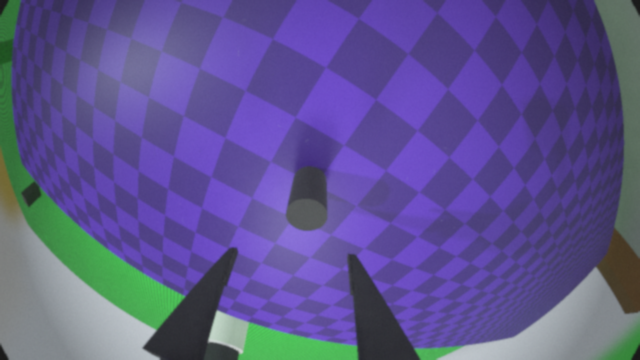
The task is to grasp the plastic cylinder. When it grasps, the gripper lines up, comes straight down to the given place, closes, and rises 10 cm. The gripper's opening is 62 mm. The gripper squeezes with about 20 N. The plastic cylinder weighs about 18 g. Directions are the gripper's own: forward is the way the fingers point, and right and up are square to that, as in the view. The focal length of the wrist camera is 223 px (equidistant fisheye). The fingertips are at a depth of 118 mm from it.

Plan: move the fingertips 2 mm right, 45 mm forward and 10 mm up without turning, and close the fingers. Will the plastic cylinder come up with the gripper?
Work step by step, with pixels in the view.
Open fingertips: (257, 192) and (346, 195)
Their height above the table: 19 mm
Way in: clear.
The fingers overlap it by 22 mm from their tips.
Width at the pads: 24 mm
Once gripped, the pads press on it head-on.
Weight: about 18 g
Center of mass: (308, 196), 1 mm horizontally from the middle of where it's gripped
The pads can hold that.
Answer: Yes.

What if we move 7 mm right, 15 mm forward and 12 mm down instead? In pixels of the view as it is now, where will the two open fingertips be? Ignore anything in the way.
(257, 245) and (353, 249)

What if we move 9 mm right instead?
(252, 251) and (362, 255)
